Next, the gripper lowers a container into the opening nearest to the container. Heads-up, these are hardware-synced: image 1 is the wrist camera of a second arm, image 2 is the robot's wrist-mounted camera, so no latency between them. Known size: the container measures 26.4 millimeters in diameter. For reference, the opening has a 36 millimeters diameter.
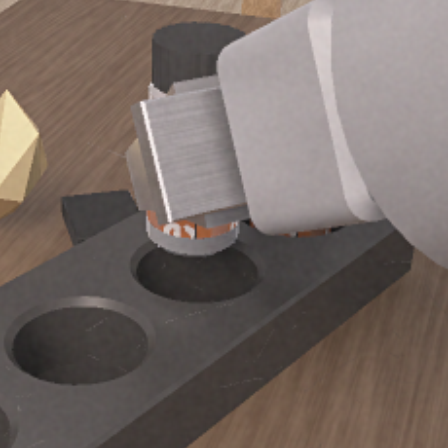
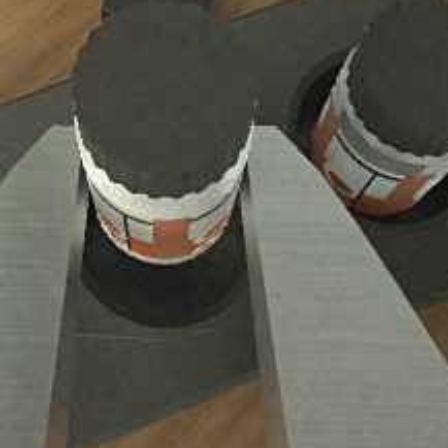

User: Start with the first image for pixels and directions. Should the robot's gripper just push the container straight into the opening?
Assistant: Yes. It's lined up and straight, so slide it straight in.
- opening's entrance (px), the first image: [197, 265]
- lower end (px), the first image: [192, 236]
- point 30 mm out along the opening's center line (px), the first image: [201, 173]
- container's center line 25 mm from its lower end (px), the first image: [195, 158]
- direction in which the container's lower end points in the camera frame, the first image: [-0.02, 0.83, 0.56]
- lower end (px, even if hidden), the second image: [163, 194]
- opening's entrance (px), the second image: [164, 220]
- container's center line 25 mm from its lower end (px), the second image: [163, 156]
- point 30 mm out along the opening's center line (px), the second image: [164, 180]
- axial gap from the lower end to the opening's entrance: 8.1 mm
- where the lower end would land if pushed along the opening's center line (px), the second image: [163, 204]
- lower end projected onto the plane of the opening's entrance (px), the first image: [191, 260]
